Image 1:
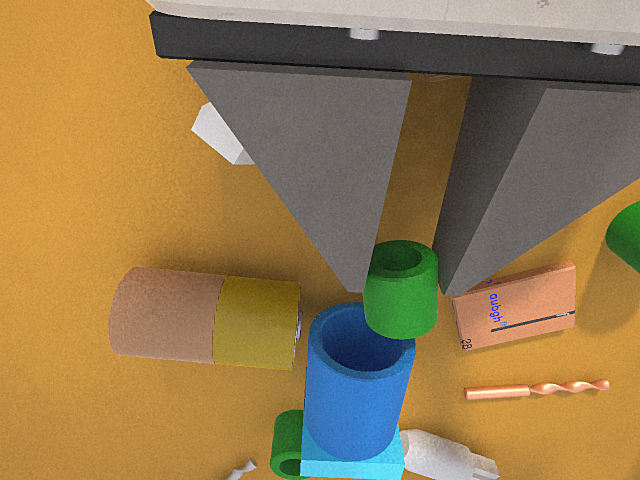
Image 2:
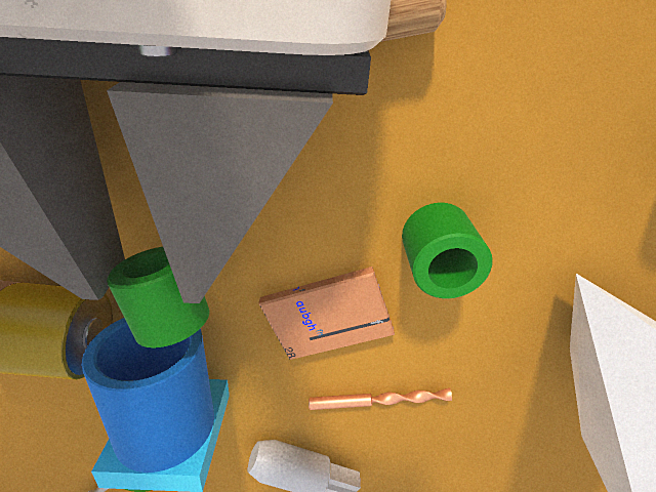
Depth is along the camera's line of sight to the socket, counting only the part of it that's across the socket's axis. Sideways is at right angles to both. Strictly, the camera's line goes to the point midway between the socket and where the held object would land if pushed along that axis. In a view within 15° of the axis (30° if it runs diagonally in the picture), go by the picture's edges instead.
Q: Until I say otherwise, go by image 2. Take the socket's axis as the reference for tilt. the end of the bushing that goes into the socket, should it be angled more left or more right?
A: left
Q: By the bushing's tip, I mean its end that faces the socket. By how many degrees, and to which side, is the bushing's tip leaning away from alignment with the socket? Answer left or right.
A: 8.8 degrees, right
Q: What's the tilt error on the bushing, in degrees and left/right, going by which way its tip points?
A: 8.8° right
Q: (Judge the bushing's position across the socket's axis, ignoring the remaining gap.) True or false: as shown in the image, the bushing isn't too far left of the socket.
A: True
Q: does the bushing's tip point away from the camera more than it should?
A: no
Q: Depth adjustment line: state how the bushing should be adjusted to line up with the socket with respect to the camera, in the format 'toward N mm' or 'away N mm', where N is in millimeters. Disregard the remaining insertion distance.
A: away 5 mm
